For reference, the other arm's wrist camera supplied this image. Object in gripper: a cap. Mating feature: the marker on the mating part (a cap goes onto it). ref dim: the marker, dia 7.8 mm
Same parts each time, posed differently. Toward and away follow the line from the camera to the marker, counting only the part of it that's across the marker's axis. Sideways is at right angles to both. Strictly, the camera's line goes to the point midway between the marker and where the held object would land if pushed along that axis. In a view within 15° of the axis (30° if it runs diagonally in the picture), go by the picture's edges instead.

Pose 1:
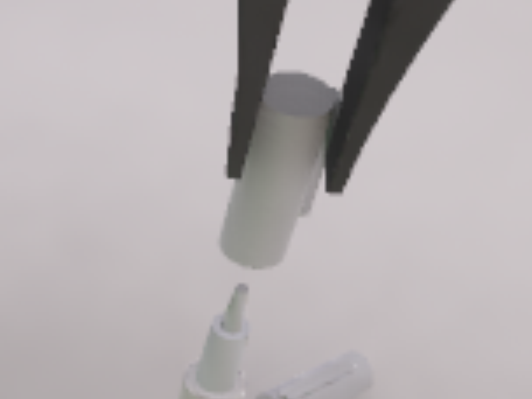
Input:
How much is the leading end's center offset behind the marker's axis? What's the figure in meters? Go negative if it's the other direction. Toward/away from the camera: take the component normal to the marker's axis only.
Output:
+0.0024
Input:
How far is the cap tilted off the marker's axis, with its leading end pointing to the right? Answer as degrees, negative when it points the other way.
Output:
0.0
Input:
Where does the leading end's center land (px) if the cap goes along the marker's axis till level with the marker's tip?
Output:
(242, 278)

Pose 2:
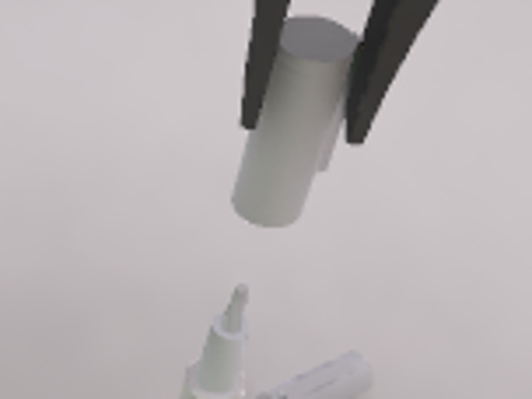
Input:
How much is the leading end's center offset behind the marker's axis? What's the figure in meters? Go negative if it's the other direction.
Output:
0.0000
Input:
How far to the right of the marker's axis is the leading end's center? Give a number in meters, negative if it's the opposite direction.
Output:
0.0000
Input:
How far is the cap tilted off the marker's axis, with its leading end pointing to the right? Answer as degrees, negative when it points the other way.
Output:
0.0
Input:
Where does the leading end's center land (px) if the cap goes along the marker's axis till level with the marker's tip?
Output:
(242, 287)

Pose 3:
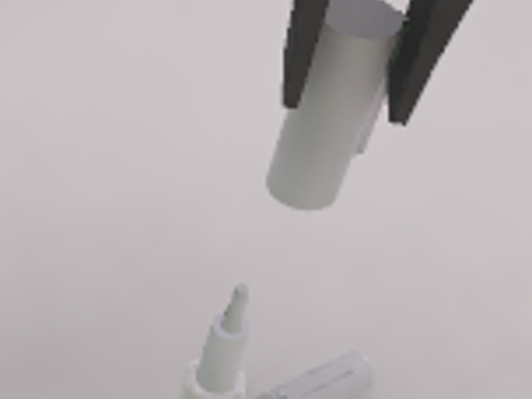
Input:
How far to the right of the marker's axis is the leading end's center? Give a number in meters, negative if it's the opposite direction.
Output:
+0.0045
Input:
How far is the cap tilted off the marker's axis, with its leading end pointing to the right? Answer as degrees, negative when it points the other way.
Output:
-1.0
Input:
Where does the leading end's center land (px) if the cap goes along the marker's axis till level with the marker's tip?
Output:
(268, 292)

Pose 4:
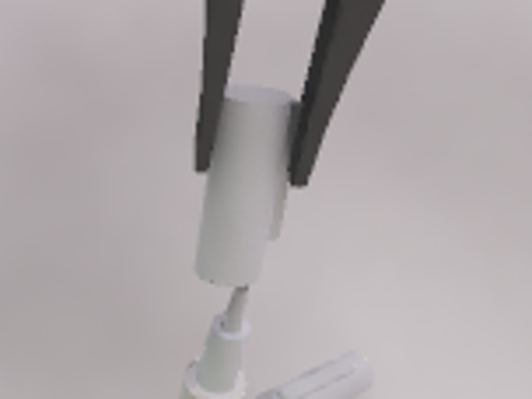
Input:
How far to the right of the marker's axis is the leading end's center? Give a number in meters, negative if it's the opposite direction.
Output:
-0.0032
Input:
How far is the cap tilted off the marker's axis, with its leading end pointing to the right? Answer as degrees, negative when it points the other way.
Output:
+6.2
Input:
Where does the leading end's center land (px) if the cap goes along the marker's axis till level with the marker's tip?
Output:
(223, 285)

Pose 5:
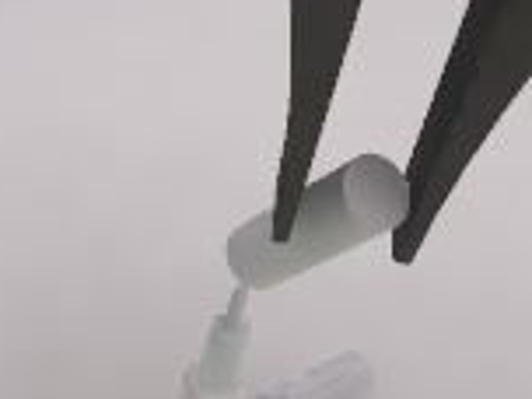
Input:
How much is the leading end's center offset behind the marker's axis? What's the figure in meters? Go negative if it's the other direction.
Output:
-0.0037
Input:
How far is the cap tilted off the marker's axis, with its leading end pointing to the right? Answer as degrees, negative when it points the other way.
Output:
-26.6
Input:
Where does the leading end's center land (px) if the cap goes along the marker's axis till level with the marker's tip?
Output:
(241, 303)

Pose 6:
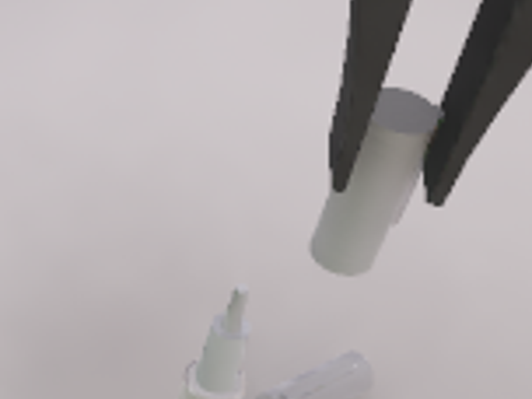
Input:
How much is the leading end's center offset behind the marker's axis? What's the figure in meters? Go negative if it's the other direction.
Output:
+0.0130
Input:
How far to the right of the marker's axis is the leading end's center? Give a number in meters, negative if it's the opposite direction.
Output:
+0.0144
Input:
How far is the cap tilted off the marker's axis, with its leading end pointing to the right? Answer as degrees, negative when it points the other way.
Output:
-1.9
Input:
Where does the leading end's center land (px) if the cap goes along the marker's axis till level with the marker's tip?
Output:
(337, 263)

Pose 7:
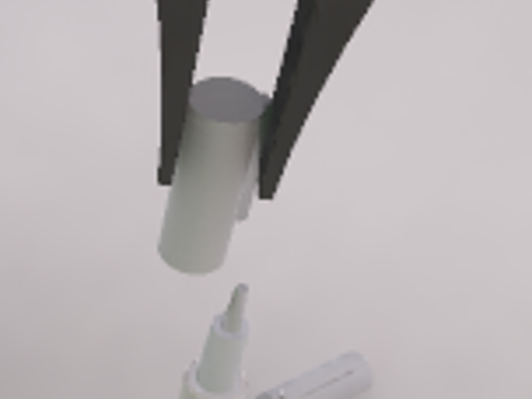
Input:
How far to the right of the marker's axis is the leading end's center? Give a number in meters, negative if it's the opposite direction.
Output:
-0.0099
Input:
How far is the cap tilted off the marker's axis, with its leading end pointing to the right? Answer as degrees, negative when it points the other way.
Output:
+0.7
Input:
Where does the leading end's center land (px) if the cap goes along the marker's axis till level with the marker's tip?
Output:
(184, 281)

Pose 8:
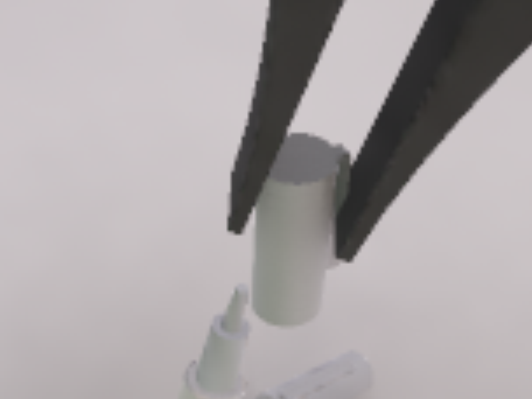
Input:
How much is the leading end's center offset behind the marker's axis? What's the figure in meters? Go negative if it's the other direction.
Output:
-0.0051
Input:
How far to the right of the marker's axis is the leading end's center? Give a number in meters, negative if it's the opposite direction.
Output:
+0.0079
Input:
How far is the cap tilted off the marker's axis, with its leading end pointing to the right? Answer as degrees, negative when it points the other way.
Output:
+9.6
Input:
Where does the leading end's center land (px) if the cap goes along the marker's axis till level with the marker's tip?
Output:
(280, 319)
